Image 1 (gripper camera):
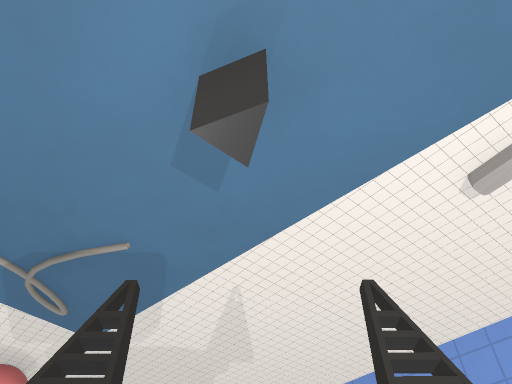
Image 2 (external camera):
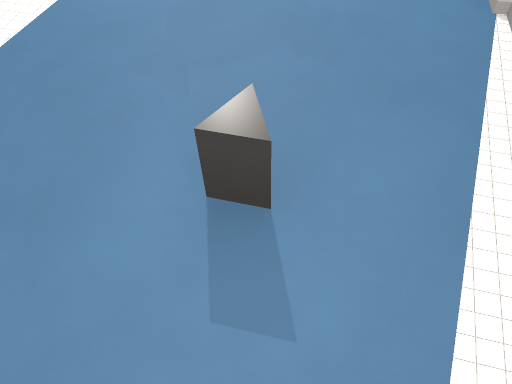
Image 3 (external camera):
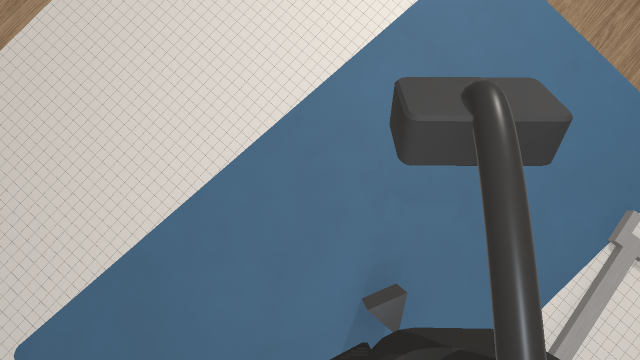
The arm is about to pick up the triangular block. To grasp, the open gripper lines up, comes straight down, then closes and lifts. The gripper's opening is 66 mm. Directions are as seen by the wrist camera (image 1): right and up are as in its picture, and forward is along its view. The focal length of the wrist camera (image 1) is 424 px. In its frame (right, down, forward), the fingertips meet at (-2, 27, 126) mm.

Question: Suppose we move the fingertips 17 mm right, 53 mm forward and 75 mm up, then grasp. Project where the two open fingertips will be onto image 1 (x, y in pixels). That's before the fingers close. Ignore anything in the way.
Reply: (213, 79) and (369, 80)

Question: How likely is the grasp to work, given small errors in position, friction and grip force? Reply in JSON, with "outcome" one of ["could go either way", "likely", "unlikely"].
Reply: {"outcome": "unlikely"}

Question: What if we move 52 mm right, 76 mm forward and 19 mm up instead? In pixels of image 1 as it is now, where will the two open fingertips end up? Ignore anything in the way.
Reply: (292, 210) and (430, 210)

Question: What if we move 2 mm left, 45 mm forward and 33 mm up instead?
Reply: (164, 179) and (328, 179)
